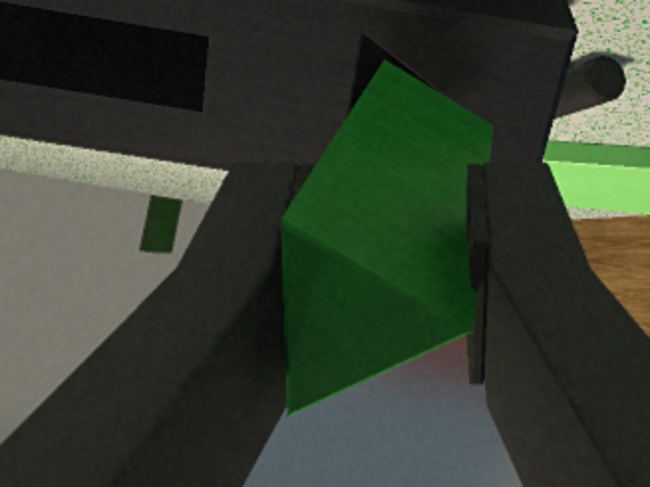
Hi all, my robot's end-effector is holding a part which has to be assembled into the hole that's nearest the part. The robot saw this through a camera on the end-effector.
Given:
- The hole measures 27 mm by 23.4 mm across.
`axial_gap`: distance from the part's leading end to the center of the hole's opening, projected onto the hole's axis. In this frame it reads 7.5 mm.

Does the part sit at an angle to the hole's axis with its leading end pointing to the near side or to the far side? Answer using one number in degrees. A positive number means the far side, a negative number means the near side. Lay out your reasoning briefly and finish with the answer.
Leading end at (420, 121)
50 mm back along its center line: (381, 229)
If it were straight, that would be at (418, 301)
The difference has a component of 63.7 px to the near side
At about 6.19 px/mm, that's 63.7 / 6.19 = 10.3 mm
Its rear end leans asin(10.3 / 50) = 12° that way, so its leading end points to the far side
=> 12

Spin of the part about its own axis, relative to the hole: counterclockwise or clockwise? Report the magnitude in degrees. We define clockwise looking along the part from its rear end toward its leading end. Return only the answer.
Counterclockwise, 11 degrees

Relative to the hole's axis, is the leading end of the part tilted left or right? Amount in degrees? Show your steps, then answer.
Leading end at (420, 121)
50 mm back along its center line: (381, 229)
If it were straight, that would be at (418, 301)
The difference has a component of 40.3 px left
At about 7.63 px/mm, that's 40.3 / 7.63 = 5.3 mm
Its rear end leans asin(5.3 / 50) = 6° that way, so its leading end points right
=> Right, 6 degrees

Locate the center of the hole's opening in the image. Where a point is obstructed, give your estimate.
(392, 105)

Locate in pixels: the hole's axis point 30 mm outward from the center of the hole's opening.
(386, 192)

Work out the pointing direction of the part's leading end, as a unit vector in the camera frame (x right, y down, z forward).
[0.10, -0.23, 0.97]

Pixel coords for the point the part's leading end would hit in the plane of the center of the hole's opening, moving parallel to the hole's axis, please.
(421, 102)
